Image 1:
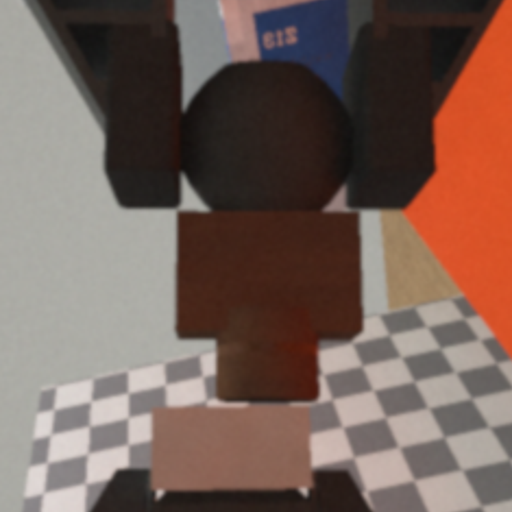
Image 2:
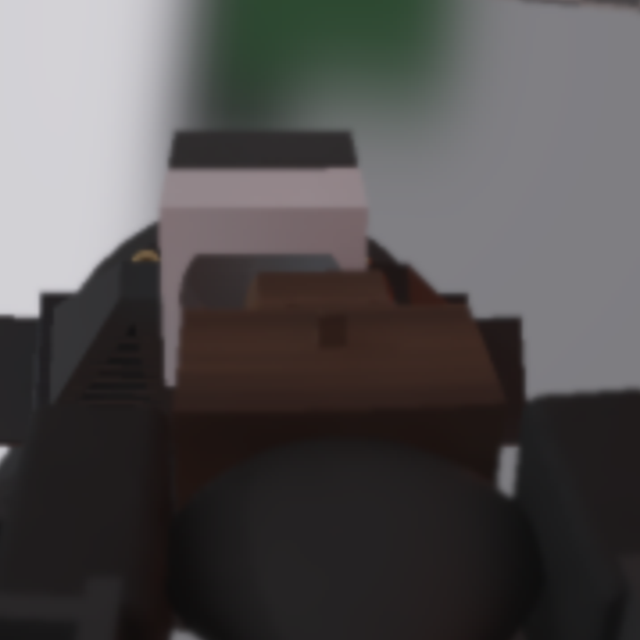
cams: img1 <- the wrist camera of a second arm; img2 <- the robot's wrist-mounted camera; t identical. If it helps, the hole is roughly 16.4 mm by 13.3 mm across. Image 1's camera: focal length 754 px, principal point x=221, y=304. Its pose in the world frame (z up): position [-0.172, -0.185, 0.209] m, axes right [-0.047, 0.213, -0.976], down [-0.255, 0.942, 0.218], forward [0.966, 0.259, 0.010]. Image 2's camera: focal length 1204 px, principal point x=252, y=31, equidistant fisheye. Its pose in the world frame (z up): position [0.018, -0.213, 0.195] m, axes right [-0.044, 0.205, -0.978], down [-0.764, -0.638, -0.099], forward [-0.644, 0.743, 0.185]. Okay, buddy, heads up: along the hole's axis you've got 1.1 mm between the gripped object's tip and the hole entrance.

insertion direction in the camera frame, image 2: [0.01, -0.25, 0.97]
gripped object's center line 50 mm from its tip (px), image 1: x=265, y=67
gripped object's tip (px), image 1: x=267, y=401
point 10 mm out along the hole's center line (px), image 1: x=228, y=338
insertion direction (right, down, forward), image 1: [0.01, 0.98, -0.19]
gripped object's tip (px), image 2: x=318, y=307
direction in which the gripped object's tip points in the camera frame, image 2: [-0.01, -0.25, 0.97]
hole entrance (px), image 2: x=263, y=301
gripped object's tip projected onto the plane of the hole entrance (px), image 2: x=318, y=301
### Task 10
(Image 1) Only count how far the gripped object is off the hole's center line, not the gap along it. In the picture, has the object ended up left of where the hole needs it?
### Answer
No
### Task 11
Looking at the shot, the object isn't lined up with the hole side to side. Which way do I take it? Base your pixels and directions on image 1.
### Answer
Left
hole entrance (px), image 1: x=229, y=410
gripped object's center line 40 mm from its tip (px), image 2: x=355, y=576
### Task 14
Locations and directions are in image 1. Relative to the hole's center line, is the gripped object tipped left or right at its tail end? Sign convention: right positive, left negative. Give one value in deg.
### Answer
1
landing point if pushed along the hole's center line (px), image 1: x=267, y=409
